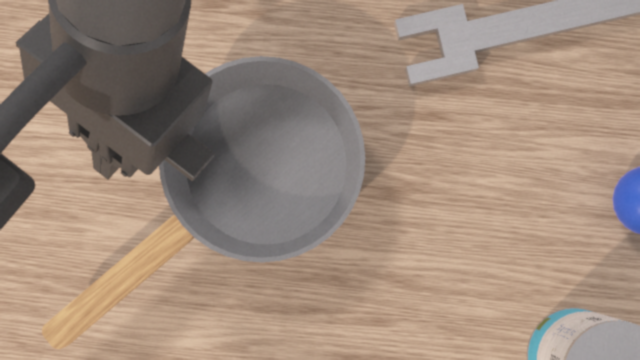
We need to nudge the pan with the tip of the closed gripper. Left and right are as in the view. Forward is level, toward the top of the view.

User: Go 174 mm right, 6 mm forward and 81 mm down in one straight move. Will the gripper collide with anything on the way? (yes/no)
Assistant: yes
